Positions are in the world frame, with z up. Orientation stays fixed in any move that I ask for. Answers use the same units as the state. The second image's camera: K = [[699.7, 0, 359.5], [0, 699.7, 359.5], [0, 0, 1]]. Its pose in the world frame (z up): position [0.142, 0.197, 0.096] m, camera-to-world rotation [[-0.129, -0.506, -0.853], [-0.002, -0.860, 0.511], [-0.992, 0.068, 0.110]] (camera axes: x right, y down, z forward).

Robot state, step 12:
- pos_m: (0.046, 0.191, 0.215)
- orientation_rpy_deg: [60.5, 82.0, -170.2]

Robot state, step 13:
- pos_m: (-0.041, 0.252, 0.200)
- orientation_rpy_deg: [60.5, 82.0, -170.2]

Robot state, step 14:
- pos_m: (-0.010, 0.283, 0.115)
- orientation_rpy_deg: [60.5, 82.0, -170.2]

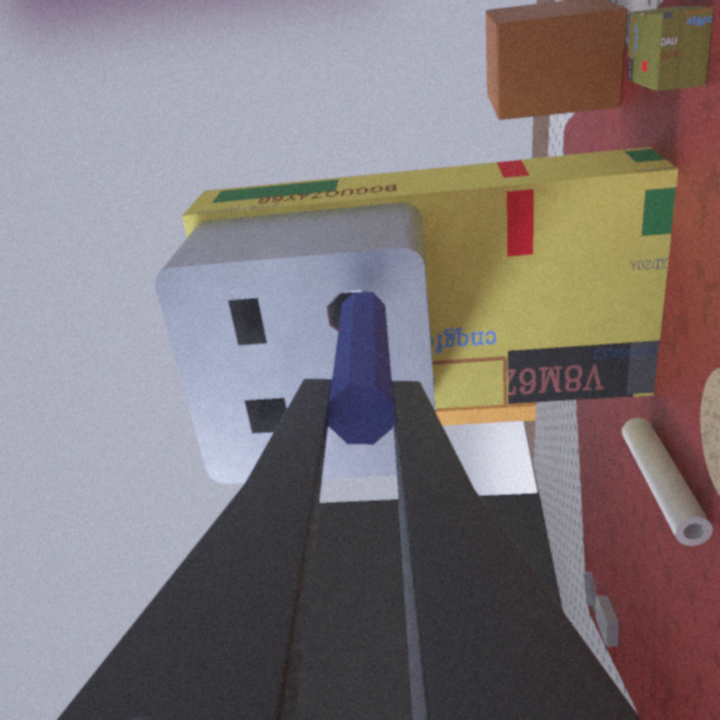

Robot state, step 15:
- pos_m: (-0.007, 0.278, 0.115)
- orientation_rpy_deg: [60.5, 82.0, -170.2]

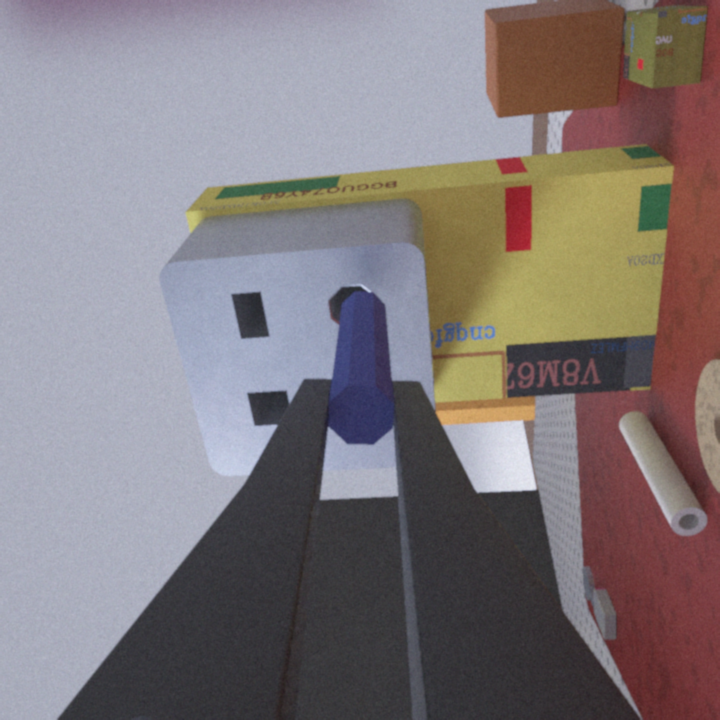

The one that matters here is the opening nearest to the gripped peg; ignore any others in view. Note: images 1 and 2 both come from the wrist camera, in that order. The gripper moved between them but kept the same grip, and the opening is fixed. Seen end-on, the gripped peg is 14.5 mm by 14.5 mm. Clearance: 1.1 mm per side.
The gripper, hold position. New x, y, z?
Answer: (-0.007, 0.278, 0.115)
